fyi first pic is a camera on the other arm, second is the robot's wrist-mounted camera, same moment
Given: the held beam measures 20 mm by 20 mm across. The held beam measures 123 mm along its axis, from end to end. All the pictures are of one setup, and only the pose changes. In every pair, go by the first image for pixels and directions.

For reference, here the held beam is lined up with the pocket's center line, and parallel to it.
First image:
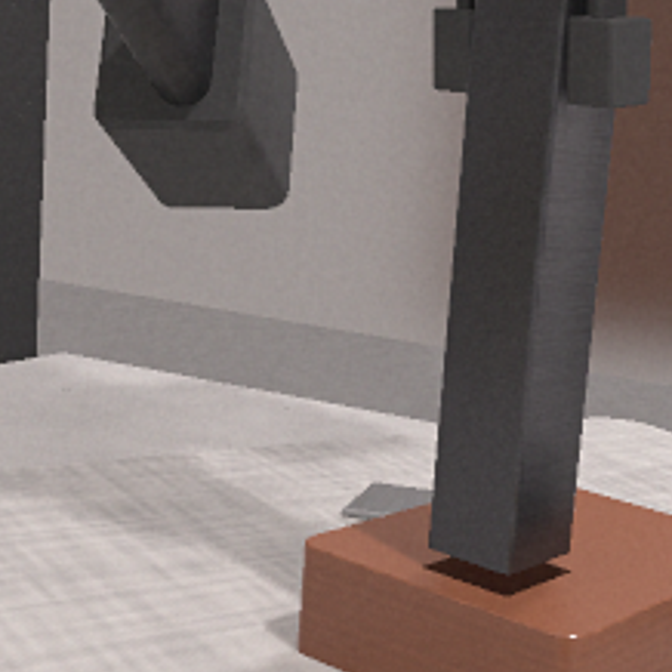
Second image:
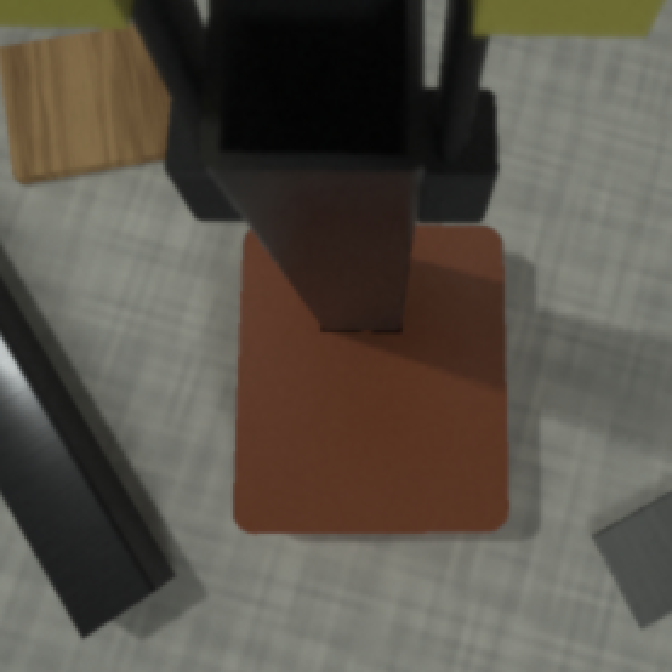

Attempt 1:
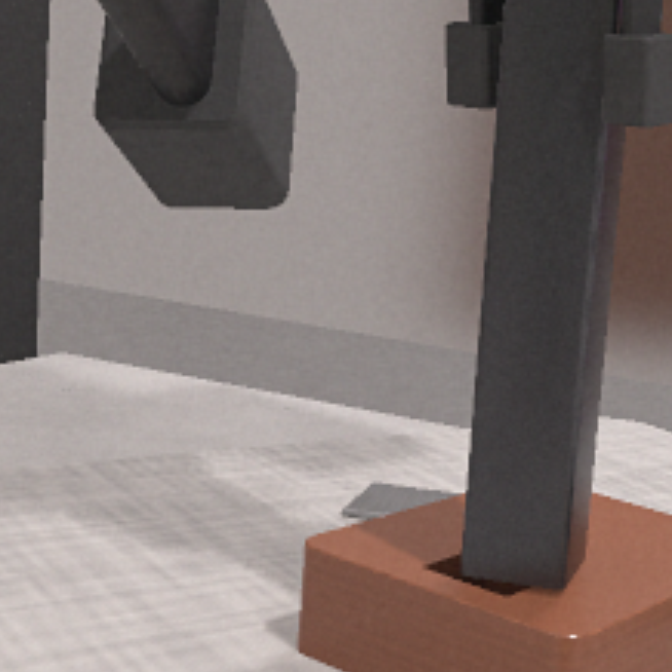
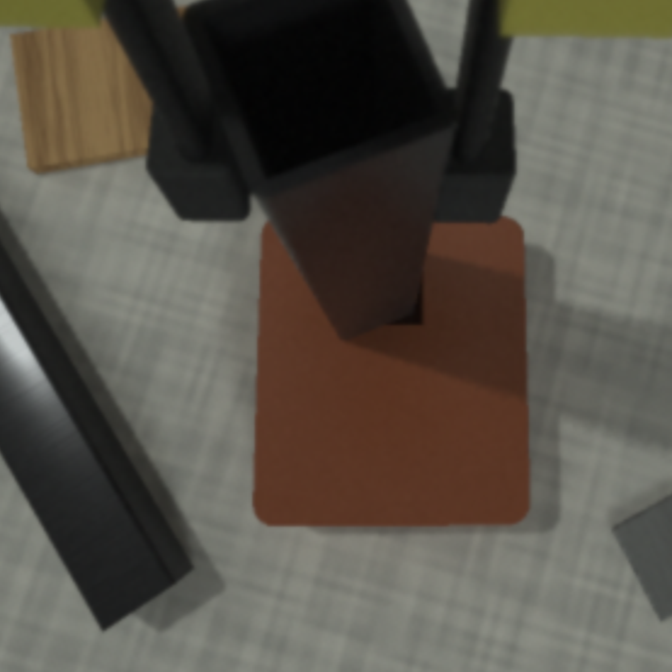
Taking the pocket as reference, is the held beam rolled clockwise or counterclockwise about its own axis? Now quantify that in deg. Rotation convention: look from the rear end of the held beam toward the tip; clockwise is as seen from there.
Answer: counterclockwise, 23 degrees

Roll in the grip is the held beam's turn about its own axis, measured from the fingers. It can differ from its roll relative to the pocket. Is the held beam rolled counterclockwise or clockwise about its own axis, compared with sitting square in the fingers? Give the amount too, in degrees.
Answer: counterclockwise, 23 degrees

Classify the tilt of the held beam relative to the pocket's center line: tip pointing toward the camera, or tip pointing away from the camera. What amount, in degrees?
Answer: away, 1 degree

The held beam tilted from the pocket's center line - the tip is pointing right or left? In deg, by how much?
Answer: right, 1 degree

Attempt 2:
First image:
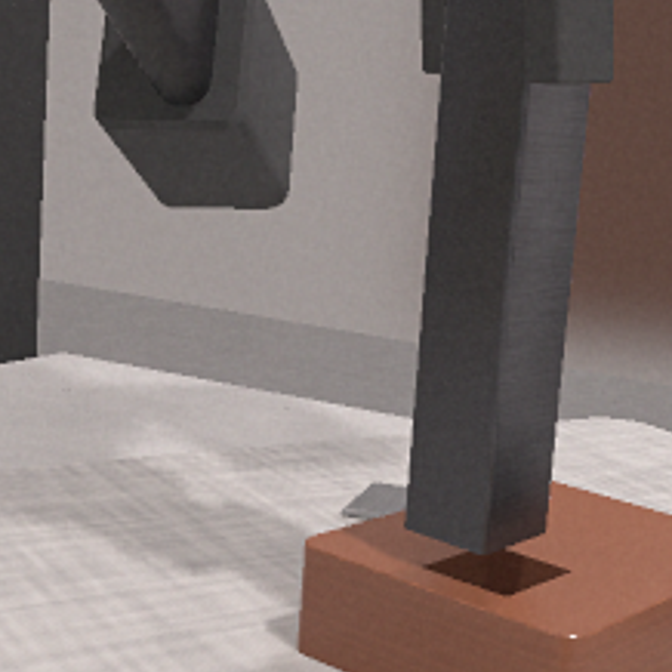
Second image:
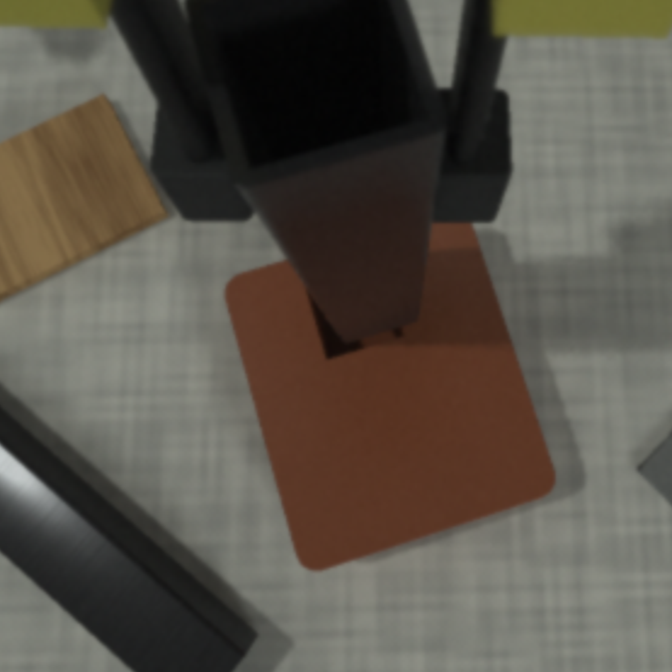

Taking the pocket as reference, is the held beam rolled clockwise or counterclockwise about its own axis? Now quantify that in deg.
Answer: 0 degrees

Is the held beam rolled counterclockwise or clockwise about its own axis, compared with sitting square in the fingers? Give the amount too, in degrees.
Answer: counterclockwise, 17 degrees

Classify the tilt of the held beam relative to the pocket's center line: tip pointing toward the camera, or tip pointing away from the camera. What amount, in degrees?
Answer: away, 1 degree

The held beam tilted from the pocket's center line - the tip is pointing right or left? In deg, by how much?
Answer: 0 degrees

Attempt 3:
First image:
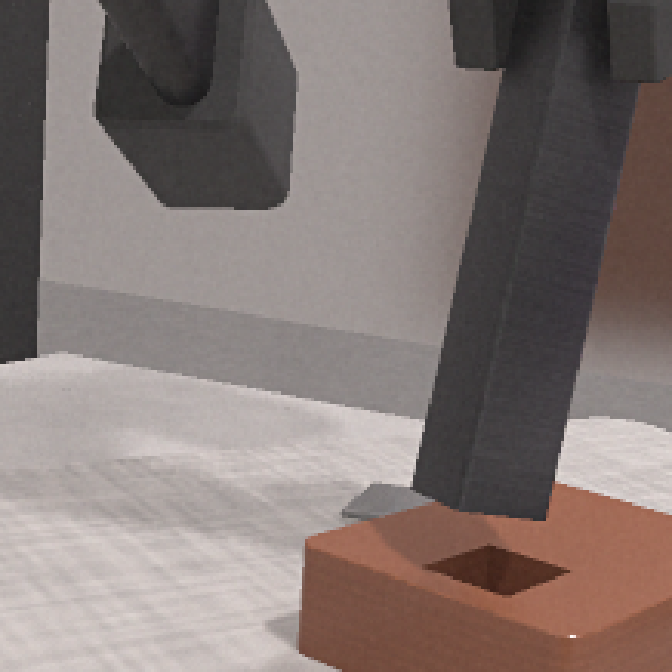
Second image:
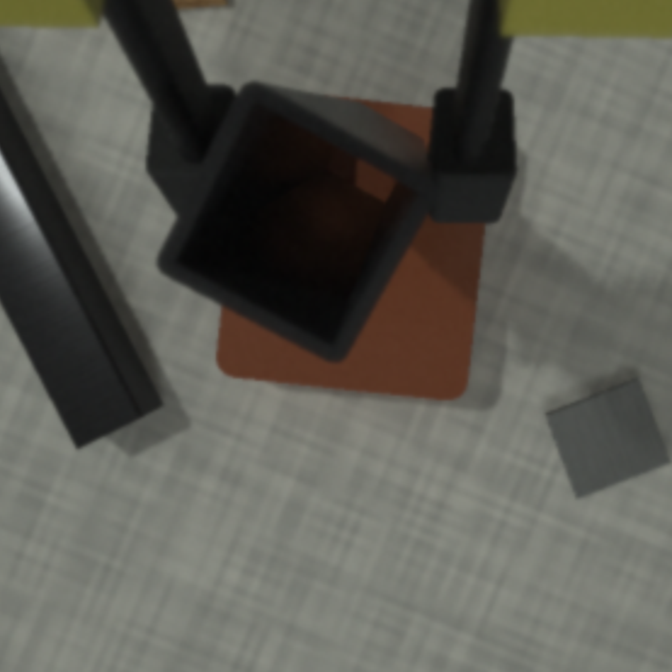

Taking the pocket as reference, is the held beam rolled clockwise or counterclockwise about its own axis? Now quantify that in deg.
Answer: clockwise, 23 degrees

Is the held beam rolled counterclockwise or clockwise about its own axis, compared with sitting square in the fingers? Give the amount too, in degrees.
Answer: clockwise, 29 degrees

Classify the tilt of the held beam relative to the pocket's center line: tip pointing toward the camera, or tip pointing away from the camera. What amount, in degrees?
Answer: toward, 10 degrees

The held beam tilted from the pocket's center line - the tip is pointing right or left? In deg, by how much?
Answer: left, 7 degrees

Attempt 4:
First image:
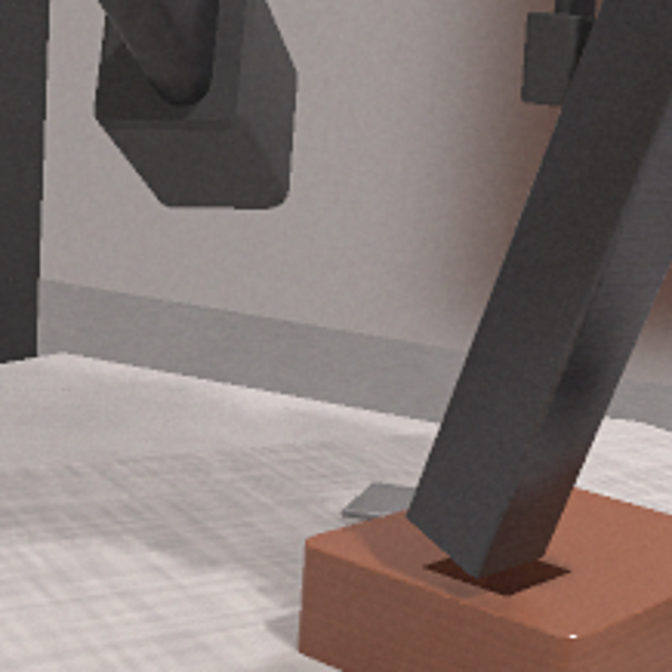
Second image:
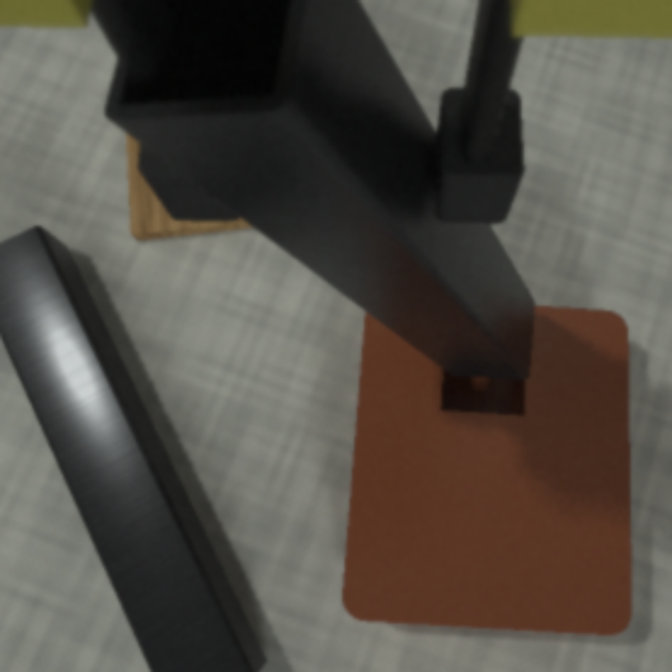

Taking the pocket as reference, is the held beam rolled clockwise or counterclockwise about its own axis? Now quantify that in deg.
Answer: clockwise, 3 degrees

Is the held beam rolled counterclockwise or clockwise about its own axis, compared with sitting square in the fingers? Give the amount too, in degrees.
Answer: clockwise, 8 degrees

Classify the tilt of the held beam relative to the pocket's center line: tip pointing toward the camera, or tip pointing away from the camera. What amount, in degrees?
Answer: away, 14 degrees

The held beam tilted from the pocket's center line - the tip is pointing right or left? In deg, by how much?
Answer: left, 15 degrees
